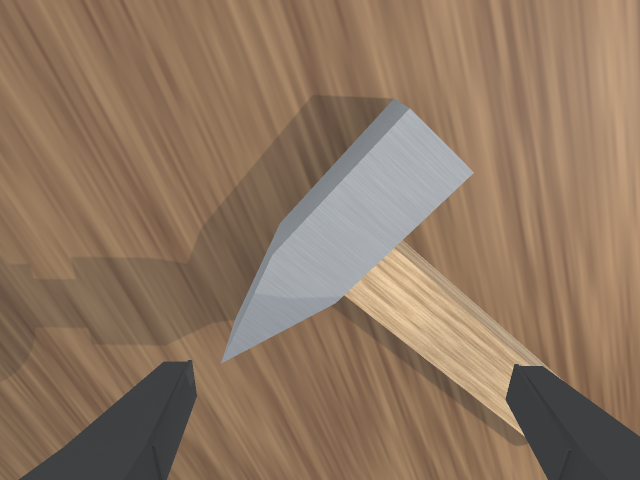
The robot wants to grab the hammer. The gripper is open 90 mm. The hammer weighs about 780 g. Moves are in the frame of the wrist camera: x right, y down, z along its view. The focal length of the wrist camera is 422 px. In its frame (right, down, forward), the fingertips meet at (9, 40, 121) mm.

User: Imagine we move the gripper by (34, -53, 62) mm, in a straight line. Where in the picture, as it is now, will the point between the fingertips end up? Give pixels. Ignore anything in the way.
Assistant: (420, 210)

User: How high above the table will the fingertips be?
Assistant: -4 mm

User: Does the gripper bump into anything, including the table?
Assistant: Yes.
